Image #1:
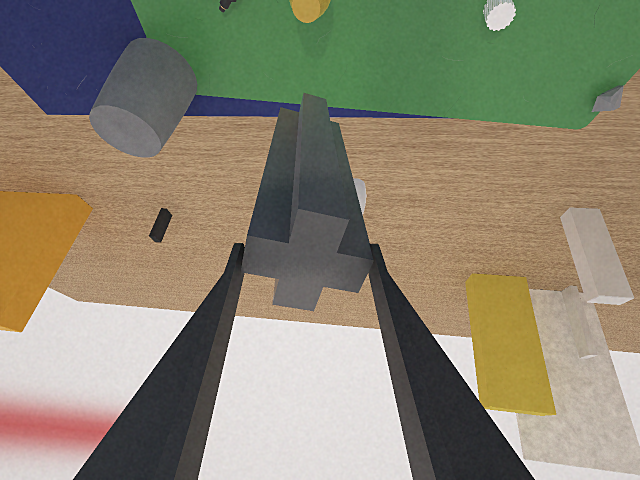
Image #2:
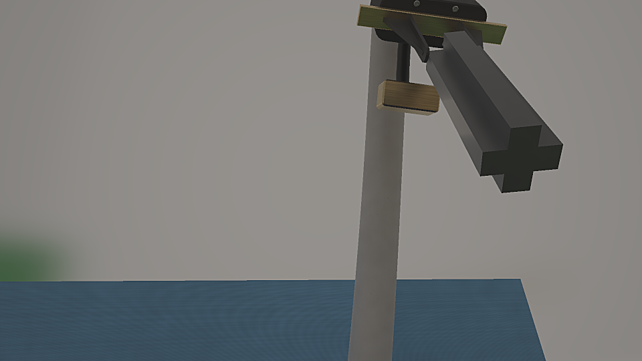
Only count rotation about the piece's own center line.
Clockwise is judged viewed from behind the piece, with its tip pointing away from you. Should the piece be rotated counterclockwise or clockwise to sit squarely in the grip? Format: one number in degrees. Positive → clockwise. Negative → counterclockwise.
-14

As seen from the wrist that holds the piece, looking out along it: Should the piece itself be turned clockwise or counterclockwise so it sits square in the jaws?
Counterclockwise
